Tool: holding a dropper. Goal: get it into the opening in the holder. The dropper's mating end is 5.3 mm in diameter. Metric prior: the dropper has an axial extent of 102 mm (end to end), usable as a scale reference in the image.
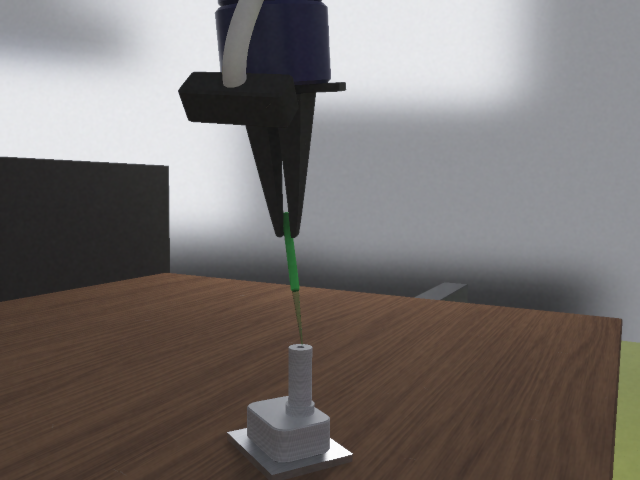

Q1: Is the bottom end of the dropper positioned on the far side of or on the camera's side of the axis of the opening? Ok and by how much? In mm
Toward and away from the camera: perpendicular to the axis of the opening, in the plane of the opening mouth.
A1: Hard to tell from this view: somewhere between 3.0 mm to the camera's side and 9.0 mm to the far side. A closer look or another angle would help.
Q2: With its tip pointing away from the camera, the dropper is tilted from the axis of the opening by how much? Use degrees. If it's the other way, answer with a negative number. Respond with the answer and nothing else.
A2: -24
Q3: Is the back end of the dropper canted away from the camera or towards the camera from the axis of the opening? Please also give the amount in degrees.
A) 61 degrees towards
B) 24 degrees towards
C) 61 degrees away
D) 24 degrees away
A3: D
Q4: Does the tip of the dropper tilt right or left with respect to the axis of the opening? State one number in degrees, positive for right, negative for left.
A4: 8
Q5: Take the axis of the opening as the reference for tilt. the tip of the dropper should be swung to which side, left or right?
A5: left
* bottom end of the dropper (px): [302, 345]
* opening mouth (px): [300, 347]
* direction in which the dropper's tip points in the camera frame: [0.13, 0.94, -0.31]
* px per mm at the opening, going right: 1.4
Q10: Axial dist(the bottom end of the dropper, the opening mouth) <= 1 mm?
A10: yes
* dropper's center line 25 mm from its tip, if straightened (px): [302, 310]
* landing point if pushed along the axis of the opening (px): [302, 346]
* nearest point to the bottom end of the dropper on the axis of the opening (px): [300, 346]
